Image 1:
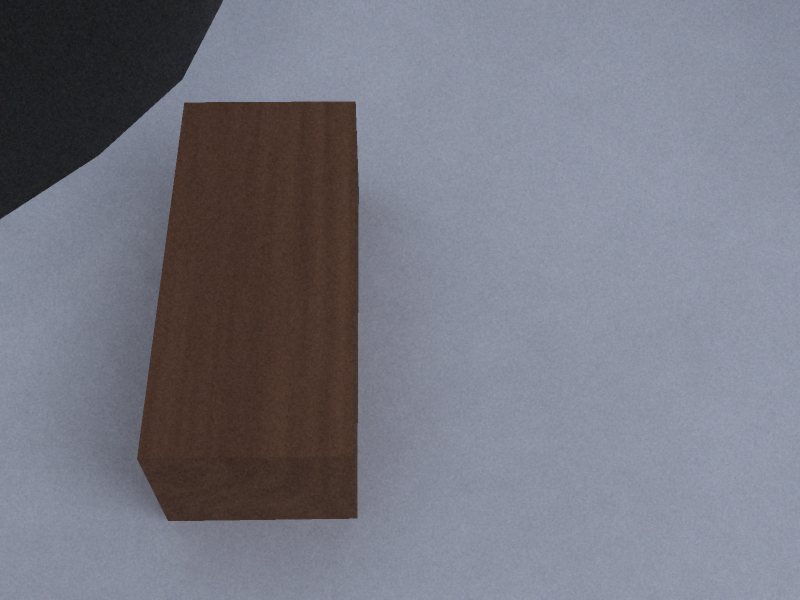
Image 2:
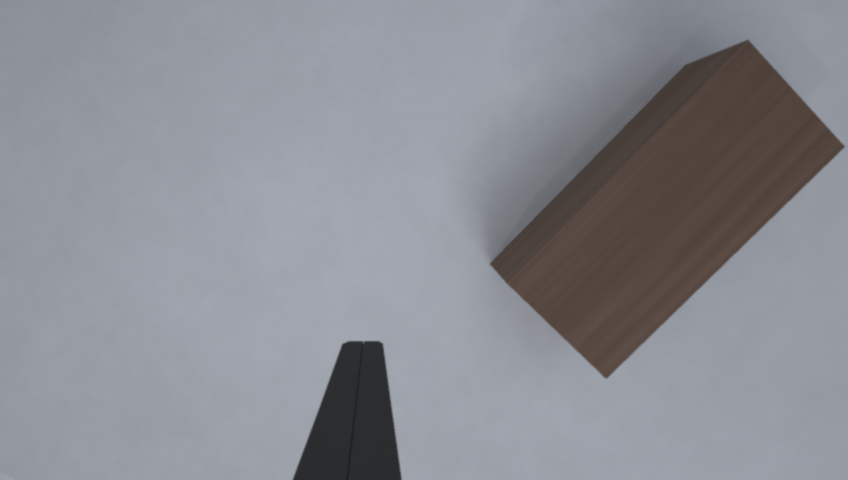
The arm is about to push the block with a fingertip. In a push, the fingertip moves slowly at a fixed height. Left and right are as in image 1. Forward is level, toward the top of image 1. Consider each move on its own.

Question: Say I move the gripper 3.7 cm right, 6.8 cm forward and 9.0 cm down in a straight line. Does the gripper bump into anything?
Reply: Yes

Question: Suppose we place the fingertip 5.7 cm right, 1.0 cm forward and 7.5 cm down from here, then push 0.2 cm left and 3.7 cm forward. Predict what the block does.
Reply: It slides along with almost no turn.

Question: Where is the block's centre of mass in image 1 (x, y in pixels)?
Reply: (266, 300)
